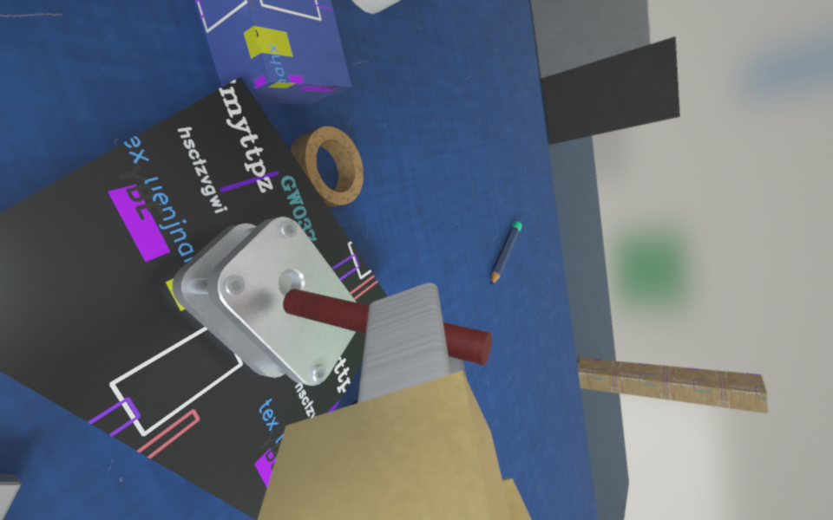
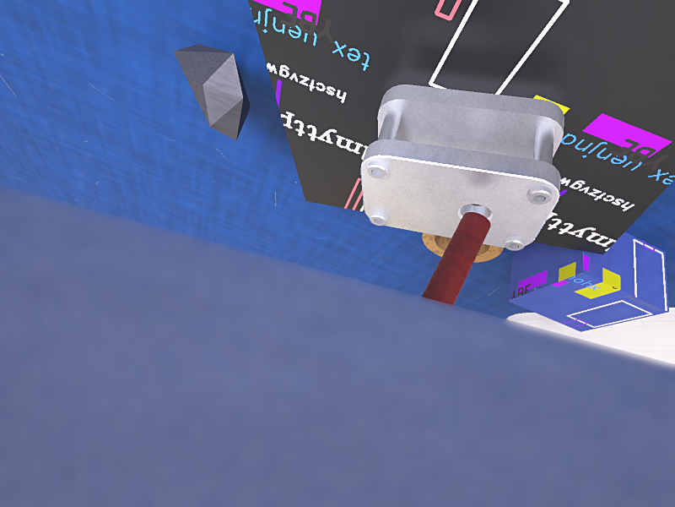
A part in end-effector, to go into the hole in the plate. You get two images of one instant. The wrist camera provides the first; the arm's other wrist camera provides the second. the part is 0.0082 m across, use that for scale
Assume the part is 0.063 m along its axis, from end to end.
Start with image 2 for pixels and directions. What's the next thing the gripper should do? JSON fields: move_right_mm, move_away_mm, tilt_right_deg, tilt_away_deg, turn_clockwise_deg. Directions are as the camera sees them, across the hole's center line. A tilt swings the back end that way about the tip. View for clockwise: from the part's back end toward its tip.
{"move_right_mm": -0.8, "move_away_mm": 8.0, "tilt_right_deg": 14, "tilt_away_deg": 2, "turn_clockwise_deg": 0}
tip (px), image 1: (292, 301)
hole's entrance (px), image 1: (291, 283)
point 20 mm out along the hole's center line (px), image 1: (332, 282)
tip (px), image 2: (476, 221)
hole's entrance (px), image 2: (474, 214)
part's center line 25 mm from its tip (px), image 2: (440, 293)
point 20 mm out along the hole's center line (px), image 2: (465, 271)
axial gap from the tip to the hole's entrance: 7.9 mm
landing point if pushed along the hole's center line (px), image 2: (480, 199)
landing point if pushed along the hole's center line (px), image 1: (277, 301)
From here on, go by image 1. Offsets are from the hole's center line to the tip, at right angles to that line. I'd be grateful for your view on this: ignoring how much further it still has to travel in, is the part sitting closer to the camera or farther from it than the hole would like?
closer
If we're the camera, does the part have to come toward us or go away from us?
away from us
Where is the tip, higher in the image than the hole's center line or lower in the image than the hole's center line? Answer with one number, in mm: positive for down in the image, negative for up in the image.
+5.8
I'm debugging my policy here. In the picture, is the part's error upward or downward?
Downward
